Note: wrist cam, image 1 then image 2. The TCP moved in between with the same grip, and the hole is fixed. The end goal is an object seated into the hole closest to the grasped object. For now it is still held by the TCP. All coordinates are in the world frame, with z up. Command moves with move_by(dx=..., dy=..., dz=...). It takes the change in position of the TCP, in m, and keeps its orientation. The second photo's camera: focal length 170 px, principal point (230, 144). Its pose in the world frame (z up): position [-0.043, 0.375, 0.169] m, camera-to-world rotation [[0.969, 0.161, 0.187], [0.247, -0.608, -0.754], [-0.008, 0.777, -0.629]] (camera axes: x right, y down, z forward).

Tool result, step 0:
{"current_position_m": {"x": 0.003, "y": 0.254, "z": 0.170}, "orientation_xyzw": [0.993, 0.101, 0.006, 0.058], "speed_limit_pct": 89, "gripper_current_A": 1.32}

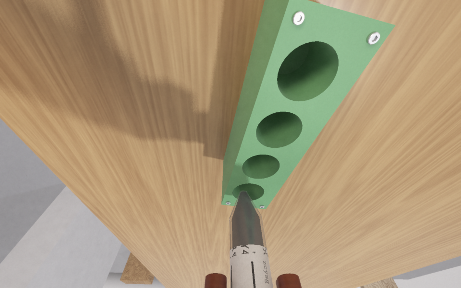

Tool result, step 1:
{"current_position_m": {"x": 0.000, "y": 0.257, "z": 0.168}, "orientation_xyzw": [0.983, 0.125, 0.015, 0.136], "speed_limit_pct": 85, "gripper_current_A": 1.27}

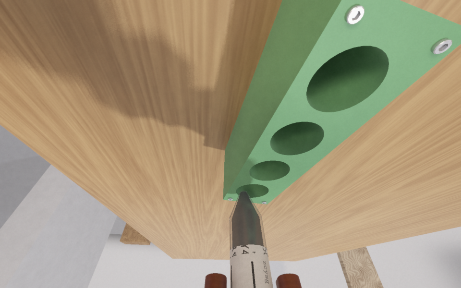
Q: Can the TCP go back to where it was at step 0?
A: move_by(dx=0.003, dy=-0.003, dz=0.002)
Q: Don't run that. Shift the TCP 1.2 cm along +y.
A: move_by(dx=0.000, dy=0.012, dz=0.000)
